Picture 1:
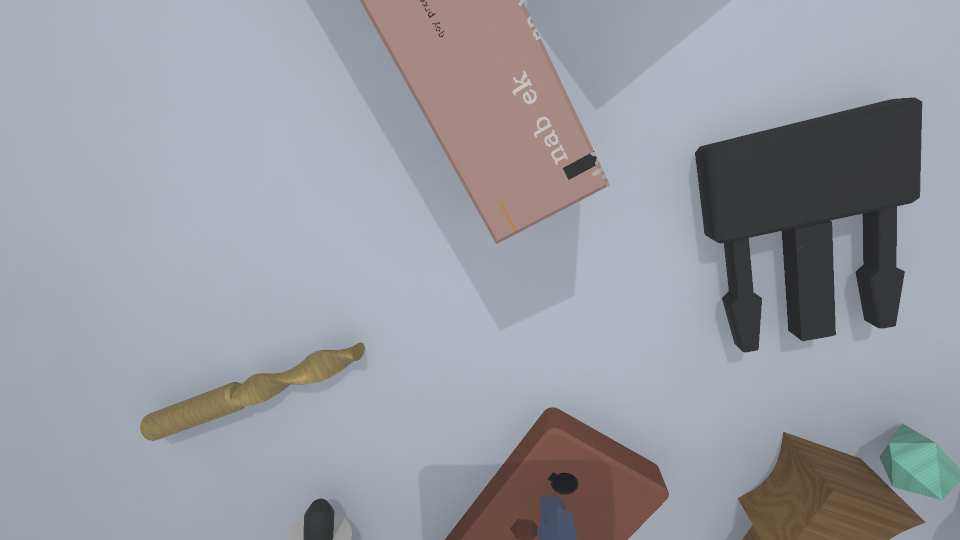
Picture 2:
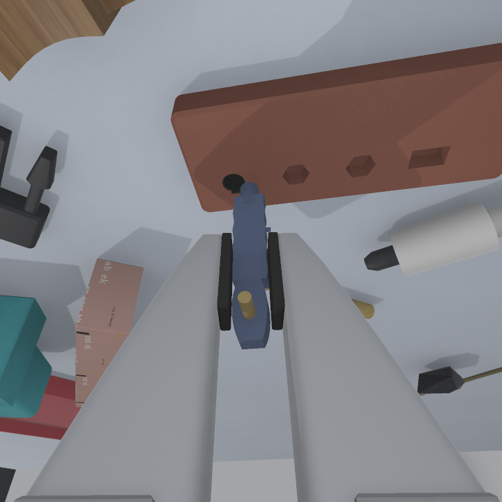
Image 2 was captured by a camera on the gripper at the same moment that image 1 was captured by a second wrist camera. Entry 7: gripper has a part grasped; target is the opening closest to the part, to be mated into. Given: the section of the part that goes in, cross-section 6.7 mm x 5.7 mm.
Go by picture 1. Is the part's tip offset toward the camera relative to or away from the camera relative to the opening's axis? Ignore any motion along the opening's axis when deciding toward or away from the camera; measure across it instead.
Away

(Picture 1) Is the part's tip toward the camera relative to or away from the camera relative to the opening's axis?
Away

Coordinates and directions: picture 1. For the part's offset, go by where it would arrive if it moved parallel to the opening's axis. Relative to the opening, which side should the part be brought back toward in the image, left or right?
Right

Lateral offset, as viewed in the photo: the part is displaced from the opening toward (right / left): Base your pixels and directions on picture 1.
Left
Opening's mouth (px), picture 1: [564, 483]
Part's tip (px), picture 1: [553, 504]
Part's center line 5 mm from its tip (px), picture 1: [554, 520]
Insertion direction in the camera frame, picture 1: [0.09, -0.31, 0.95]
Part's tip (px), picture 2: [249, 188]
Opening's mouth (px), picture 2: [233, 182]
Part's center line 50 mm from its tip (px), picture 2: [251, 341]
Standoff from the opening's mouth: 3 mm
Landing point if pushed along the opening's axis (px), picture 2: [249, 182]
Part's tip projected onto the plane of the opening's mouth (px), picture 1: [552, 494]
